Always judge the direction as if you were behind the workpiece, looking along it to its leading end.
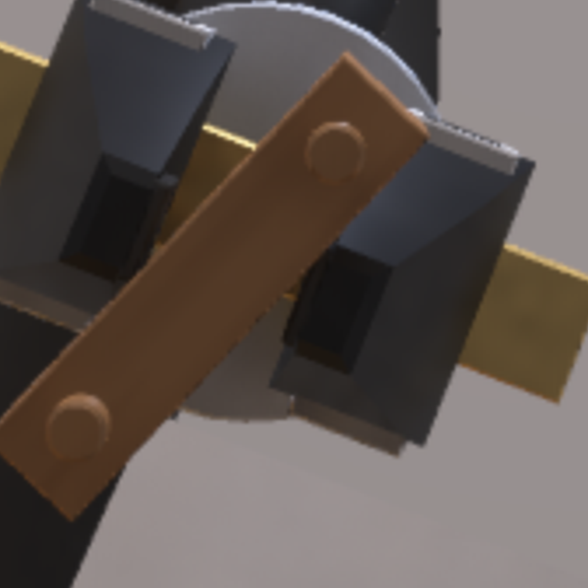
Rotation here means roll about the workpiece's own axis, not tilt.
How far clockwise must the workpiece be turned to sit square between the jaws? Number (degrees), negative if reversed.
21.4
